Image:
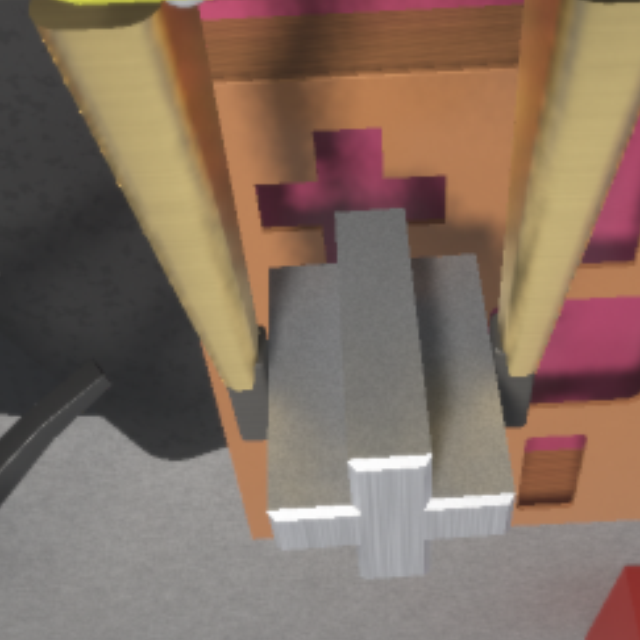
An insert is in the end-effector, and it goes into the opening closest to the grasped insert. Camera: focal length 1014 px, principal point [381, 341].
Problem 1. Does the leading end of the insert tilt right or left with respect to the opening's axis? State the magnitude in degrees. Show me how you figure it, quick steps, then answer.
Leading end at [373, 278]
50 mm back along its center line: [391, 505]
If it were straight, that would be at [384, 500]
The difference has a component of 7.3 px right
At about 6.12 px/mm, that's 7.3 / 6.12 = 1.2 mm
Its tail end leans asin(1.2 / 50) = 1° that way, so its leading end points left
Final answer: 1° left
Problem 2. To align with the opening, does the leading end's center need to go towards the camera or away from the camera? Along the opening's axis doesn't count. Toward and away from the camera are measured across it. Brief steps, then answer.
Leading end at [373, 278], opening at [352, 204]
Gap along the axis ≈ 27.6 mm
Pushed straight in, it lands at [368, 183]
Its miss has a component of 20.3 px towards the camera
Scale that way ≈ 3.53 px/mm
Offset = 20.3 / 3.53 = 5.8 mm
Final answer: away
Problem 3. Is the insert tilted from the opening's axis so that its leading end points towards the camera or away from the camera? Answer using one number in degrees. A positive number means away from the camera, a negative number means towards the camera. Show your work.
If it were straight, the insert would be seen about 46° from end-on
It's seen about 48° from end-on
Its tail end leans 48 - 46 = 2° away from the camera, so its leading end points towards the camera
Final answer: -2
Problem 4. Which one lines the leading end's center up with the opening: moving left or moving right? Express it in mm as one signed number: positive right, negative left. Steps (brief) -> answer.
Leading end at [373, 278], opening at [352, 204]
Gap along the axis ≈ 27.6 mm
Pushed straight in, it lands at [368, 183]
Its miss has a component of 17.2 px right
Scale that way ≈ 4.67 px/mm
Offset = 17.2 / 4.67 = 3.7 mm
Final answer: -3.7
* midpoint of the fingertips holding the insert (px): [382, 415]
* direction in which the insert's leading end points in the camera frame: [-0.06, -0.78, 0.62]
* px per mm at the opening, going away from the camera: 3.5
